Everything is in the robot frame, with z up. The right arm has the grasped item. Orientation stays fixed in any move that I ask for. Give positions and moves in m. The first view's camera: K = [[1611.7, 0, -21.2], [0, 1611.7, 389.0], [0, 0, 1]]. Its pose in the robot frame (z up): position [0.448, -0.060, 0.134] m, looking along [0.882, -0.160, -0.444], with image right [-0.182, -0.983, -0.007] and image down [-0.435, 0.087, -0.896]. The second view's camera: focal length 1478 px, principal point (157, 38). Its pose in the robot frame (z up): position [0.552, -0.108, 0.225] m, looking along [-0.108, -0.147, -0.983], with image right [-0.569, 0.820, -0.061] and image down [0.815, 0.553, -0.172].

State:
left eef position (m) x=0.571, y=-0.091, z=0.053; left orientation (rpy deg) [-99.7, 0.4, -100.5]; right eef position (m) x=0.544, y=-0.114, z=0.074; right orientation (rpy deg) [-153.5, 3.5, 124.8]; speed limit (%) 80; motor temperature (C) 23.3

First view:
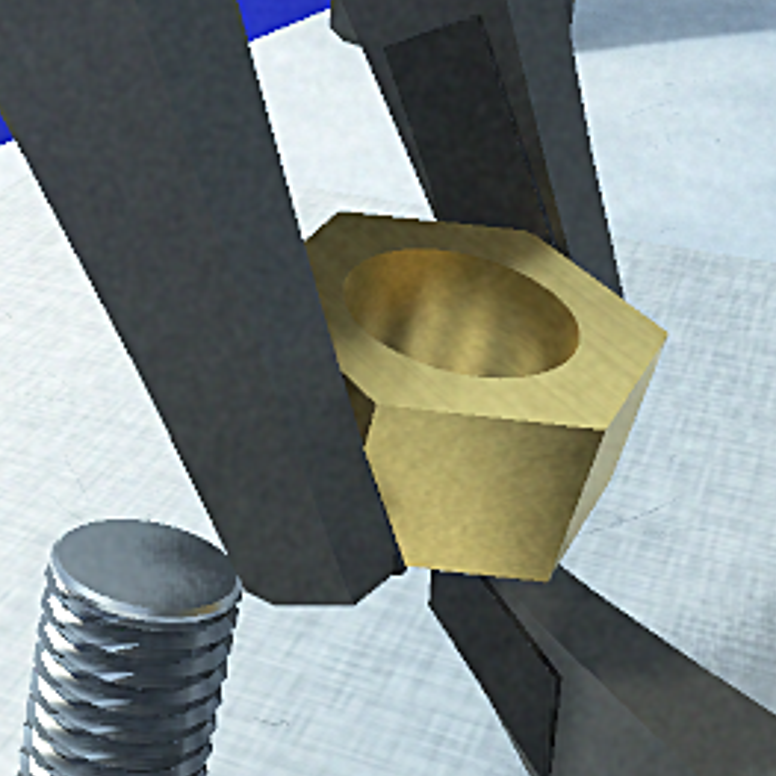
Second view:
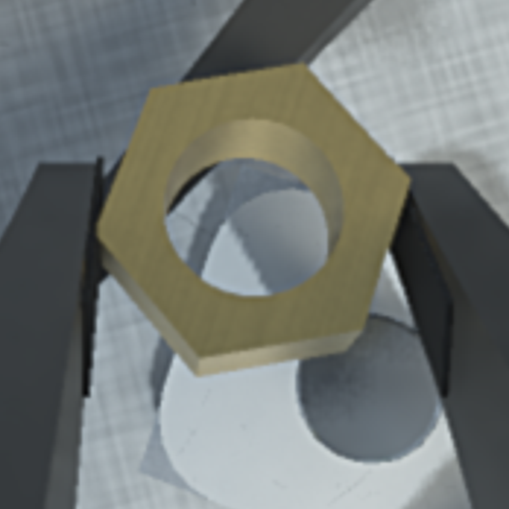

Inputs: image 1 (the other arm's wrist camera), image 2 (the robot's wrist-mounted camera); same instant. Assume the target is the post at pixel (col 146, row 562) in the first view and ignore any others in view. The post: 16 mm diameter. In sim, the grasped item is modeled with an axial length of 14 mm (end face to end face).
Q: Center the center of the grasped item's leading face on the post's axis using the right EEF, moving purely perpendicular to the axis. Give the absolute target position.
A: x=0.550, y=-0.096, z=0.076

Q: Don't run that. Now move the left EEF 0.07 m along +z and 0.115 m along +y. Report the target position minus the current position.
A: x=0.000, y=0.115, z=0.070
